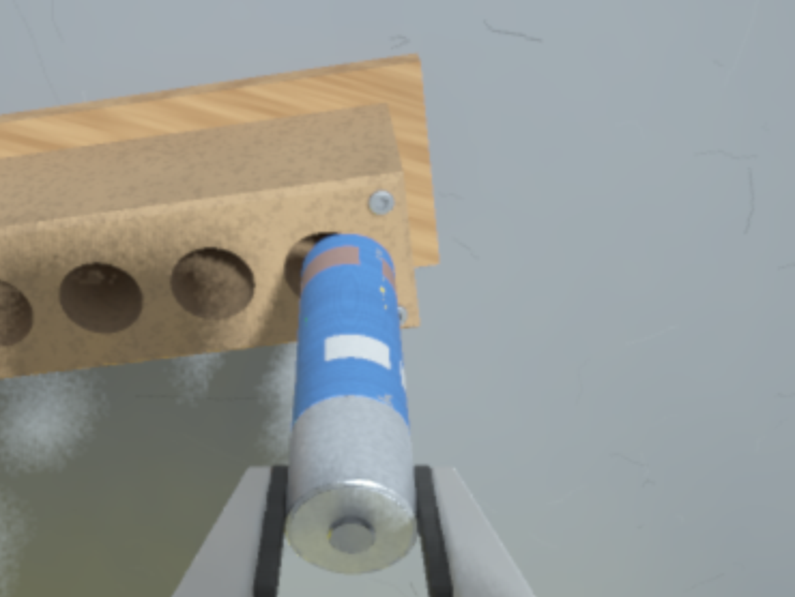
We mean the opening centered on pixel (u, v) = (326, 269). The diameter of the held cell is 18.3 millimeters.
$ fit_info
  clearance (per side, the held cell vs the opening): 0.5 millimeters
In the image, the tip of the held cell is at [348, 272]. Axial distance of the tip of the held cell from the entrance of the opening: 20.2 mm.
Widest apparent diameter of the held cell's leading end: 92 px
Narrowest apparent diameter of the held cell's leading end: 77 px
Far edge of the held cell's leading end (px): [350, 310]
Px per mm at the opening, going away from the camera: 3.8
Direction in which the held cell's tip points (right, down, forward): [0.04, -0.50, 0.87]
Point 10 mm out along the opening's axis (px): [327, 293]
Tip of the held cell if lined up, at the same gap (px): [328, 319]
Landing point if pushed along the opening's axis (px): [344, 225]
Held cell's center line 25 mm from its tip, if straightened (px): [354, 345]
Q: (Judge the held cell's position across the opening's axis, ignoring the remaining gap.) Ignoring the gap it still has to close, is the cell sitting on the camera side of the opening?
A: Yes
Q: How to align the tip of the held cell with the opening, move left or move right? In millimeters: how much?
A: 5 mm left
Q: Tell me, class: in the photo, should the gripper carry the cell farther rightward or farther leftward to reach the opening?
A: It should carry it farther leftward.
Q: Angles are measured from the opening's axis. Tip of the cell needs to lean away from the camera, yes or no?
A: Yes
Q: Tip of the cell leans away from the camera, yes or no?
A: No
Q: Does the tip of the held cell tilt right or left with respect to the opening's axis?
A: Right
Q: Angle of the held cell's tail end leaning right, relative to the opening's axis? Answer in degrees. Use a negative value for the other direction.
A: -2
